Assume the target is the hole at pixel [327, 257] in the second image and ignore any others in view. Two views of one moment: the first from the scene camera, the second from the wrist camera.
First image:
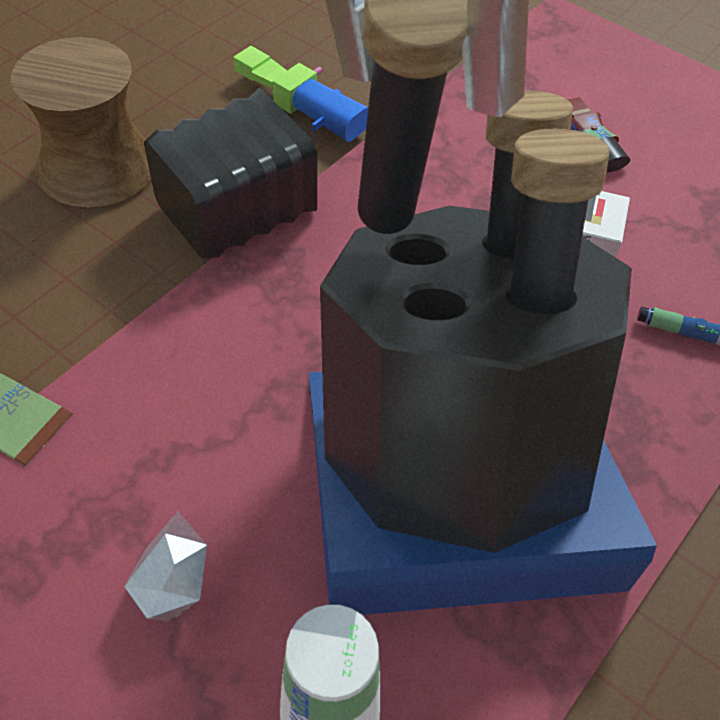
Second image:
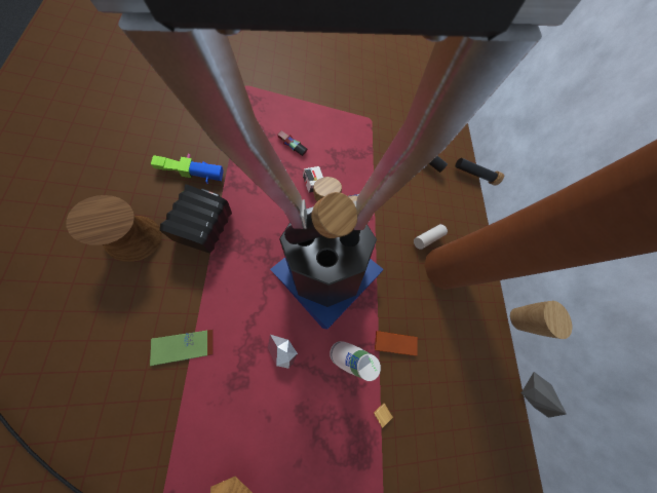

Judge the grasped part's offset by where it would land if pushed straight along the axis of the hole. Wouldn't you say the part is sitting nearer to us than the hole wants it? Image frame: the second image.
No

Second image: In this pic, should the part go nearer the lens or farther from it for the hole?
Nearer

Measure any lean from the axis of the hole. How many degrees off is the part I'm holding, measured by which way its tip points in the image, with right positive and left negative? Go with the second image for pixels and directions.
-20.4°

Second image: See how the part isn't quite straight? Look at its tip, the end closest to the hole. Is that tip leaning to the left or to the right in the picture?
Left

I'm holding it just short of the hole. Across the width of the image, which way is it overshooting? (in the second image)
To the left.

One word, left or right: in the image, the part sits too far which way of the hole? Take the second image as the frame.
left

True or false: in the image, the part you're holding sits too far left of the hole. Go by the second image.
True

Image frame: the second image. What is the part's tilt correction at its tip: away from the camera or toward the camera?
The tip needs 28.4° toward the camera.

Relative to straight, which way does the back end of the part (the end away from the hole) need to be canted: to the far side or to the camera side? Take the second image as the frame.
Far side

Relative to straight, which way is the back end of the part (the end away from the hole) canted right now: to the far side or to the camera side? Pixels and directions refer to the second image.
Camera side
